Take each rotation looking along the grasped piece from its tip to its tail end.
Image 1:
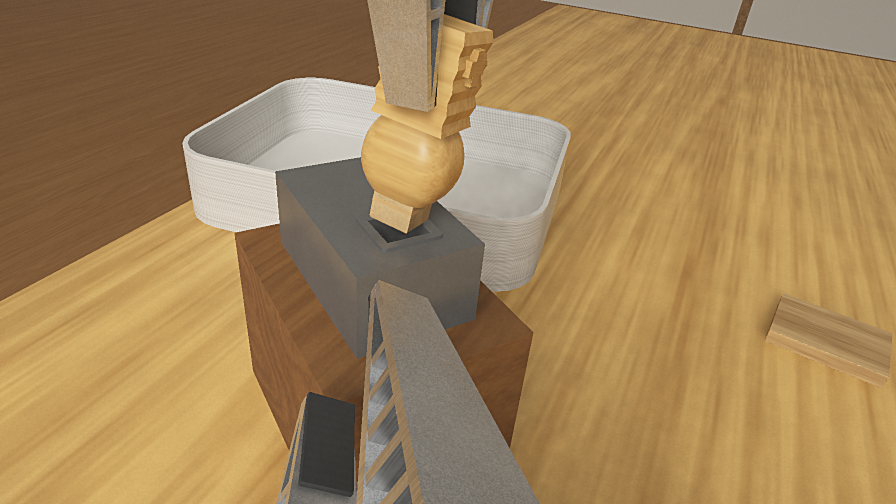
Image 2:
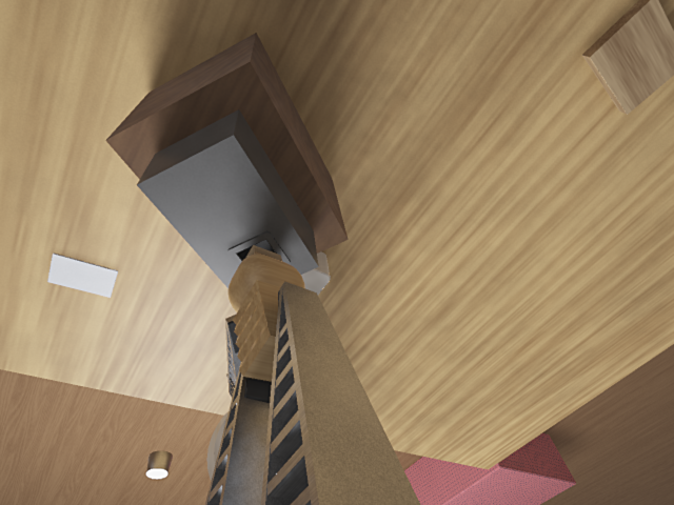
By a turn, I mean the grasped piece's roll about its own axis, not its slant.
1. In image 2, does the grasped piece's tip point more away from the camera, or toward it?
Away
